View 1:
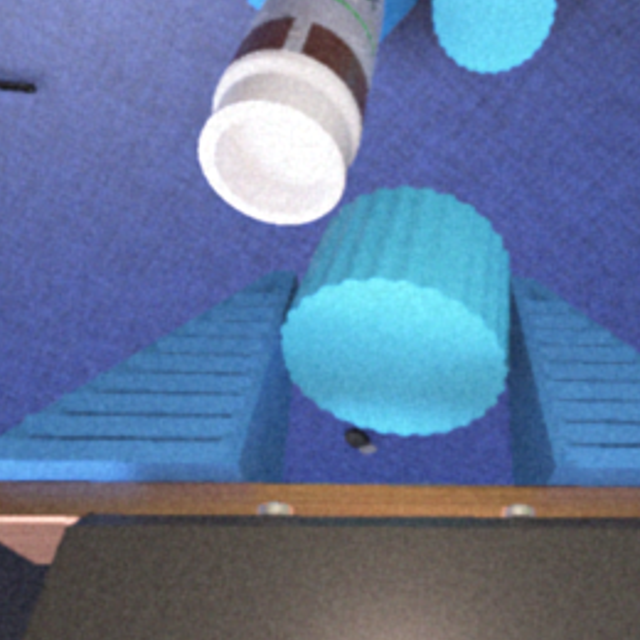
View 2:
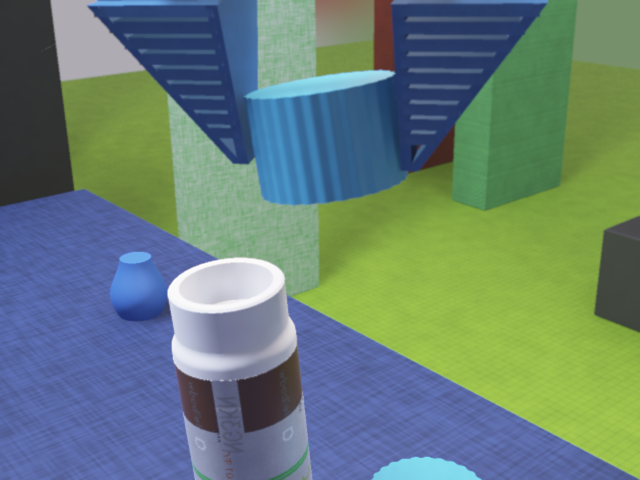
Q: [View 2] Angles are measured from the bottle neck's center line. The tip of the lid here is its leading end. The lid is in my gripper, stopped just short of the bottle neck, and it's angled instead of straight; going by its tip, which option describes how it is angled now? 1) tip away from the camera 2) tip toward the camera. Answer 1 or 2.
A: 2

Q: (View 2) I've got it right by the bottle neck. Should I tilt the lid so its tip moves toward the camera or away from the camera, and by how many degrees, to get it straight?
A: Tip away from the camera, 8°

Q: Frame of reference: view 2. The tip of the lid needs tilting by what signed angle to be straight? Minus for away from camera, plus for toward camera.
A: -8°

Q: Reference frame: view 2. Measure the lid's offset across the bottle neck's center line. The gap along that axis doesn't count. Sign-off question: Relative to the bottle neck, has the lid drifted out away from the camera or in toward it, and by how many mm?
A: In toward the camera, 12.7 mm

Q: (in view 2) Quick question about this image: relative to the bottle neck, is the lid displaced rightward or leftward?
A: It's displaced rightward.

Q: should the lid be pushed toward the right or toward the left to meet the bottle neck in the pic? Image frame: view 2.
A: toward the left

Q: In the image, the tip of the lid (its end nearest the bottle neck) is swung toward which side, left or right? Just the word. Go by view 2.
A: right

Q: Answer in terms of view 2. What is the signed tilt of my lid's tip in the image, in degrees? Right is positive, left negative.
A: 3°
